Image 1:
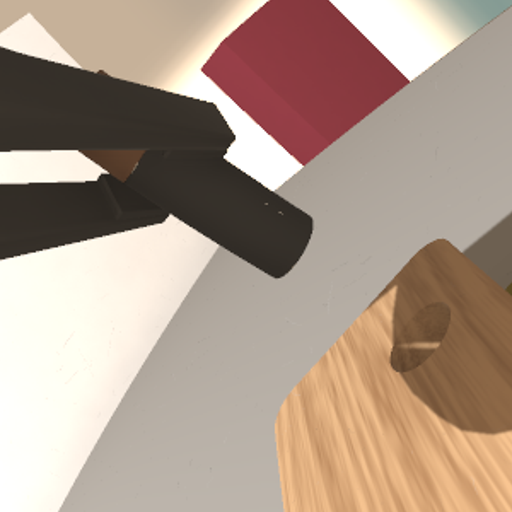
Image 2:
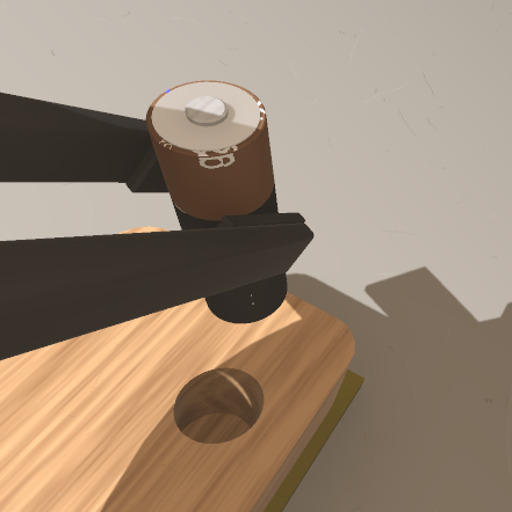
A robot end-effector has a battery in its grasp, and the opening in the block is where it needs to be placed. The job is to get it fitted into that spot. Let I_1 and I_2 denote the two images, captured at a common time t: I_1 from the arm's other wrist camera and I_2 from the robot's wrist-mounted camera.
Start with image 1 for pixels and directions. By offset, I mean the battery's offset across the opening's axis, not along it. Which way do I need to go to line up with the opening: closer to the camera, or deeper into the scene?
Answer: Closer to the camera.
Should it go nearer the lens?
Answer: Yes
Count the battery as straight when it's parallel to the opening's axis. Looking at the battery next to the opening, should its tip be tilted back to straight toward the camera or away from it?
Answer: Its tip should be tilted back toward the camera.
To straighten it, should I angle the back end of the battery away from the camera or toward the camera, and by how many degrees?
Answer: Away from the camera, 7 degrees
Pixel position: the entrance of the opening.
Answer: [419, 336]
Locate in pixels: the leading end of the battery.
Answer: [293, 247]
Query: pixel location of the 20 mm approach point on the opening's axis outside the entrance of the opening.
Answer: [343, 276]
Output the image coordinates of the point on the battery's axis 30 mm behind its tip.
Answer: [165, 164]
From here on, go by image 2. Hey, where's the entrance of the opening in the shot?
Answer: [220, 404]
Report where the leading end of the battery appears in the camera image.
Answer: [247, 291]
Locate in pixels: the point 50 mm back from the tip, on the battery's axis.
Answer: [207, 114]
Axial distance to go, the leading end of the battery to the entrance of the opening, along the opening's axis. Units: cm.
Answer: 2.8 cm
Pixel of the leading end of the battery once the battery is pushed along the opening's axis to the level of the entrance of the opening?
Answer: [236, 358]
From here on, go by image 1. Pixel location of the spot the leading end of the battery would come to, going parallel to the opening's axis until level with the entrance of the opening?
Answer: [395, 329]
